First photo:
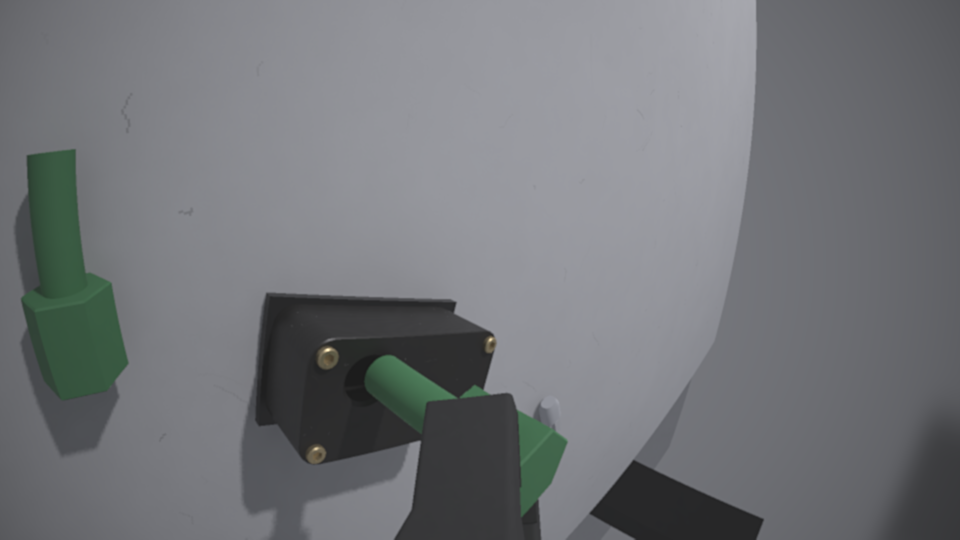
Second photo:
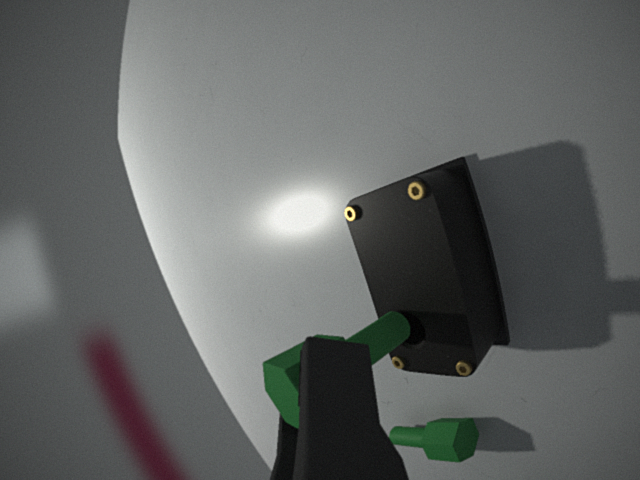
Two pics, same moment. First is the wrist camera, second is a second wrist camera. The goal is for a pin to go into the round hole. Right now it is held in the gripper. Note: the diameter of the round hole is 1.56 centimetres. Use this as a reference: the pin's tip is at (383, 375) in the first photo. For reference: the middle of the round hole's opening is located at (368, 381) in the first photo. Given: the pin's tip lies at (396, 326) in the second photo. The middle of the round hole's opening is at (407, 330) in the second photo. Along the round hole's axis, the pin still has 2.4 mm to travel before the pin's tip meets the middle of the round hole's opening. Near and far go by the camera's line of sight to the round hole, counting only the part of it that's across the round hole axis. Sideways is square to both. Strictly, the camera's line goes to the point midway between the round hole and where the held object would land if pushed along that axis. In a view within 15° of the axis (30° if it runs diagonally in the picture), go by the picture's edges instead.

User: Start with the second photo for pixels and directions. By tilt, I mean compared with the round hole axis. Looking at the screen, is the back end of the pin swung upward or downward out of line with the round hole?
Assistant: upward
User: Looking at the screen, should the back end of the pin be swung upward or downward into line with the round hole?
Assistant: downward
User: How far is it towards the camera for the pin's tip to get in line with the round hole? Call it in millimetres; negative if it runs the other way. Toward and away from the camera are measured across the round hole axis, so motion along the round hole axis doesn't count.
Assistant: 0.9
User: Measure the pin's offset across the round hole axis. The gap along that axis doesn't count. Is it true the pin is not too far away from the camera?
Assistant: No
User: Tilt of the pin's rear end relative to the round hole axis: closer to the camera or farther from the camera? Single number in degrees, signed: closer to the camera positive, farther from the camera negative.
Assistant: 1.5
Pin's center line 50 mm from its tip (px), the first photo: (511, 464)
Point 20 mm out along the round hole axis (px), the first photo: (407, 414)
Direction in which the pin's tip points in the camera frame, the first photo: [-0.75, -0.27, 0.61]
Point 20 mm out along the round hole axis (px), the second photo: (377, 355)
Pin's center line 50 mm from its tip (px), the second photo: (302, 388)
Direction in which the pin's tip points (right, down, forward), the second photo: [0.74, -0.23, 0.63]
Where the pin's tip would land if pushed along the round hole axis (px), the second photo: (399, 323)
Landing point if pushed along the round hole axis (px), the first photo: (378, 372)
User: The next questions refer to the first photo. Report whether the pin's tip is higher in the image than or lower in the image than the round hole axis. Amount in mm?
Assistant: Higher, 4.3 mm
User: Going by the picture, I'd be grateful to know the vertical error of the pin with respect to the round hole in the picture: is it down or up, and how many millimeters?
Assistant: Up, 4.3 mm
